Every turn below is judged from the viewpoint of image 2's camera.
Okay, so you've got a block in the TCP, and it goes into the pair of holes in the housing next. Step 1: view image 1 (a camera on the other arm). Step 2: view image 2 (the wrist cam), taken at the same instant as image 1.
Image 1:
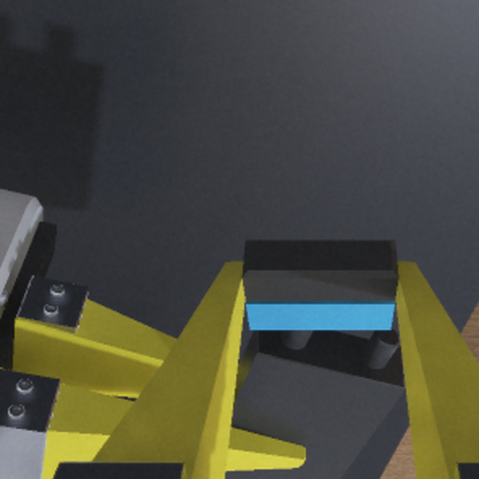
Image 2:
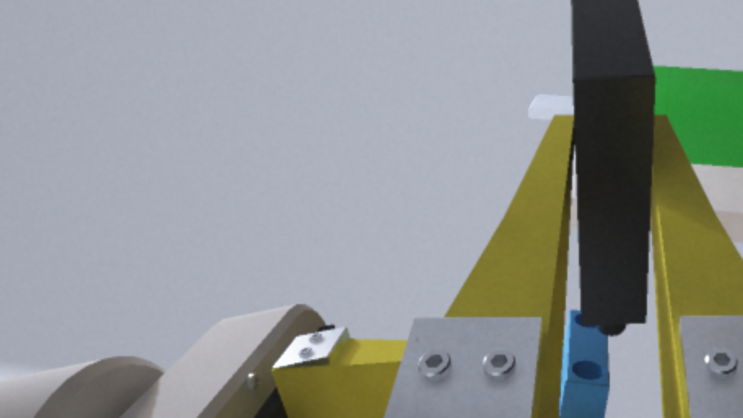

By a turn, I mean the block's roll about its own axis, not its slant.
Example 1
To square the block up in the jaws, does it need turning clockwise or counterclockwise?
clockwise

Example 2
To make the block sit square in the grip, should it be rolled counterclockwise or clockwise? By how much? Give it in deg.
3° clockwise
